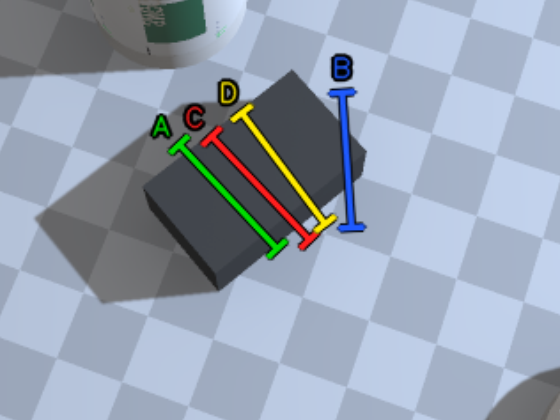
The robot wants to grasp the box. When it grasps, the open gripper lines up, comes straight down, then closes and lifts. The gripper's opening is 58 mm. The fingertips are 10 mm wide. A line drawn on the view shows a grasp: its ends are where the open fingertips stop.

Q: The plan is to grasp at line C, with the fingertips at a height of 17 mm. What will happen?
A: It's held firmly, and lifts cleanly.
